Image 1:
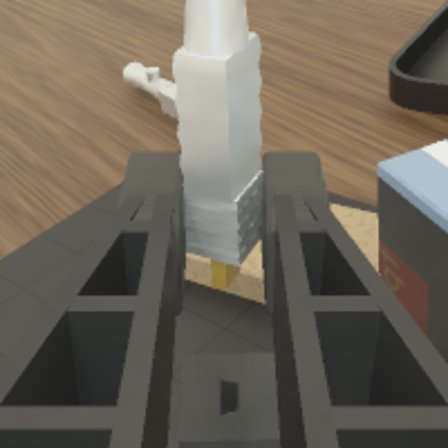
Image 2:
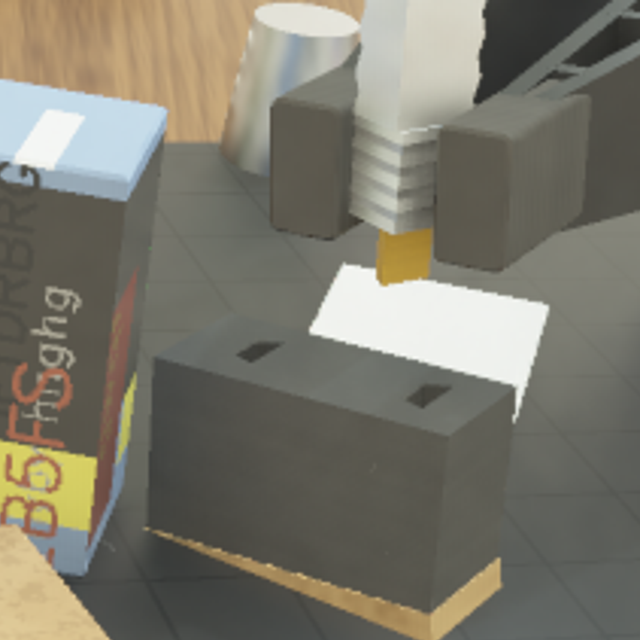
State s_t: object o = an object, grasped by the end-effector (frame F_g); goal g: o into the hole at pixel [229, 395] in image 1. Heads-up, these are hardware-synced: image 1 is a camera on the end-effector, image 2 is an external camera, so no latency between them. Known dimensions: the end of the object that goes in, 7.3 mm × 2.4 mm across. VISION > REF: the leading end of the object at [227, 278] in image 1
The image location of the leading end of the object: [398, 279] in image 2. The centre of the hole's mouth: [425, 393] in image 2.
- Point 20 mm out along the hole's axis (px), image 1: [225, 310]
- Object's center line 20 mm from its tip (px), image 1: [223, 181]
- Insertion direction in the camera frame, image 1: [0.04, 0.82, 0.57]
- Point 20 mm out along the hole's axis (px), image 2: [440, 246]
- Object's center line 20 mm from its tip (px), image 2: [413, 120]
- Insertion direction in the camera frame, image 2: [-0.03, 0.86, 0.50]
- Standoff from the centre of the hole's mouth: 18.5 mm
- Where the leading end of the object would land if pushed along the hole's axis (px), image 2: [386, 418]
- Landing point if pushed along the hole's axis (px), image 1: [231, 354]
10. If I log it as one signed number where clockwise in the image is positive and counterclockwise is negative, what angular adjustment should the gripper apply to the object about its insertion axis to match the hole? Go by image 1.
-26°
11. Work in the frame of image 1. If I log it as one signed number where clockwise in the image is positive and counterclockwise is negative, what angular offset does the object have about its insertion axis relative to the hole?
26°
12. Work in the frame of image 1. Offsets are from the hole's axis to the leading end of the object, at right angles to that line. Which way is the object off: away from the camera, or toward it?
away
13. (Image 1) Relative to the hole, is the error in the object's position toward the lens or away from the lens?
Away from the lens
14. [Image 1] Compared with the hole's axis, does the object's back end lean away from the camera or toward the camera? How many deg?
0 degrees
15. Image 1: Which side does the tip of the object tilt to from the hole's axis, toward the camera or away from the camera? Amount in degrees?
0 degrees
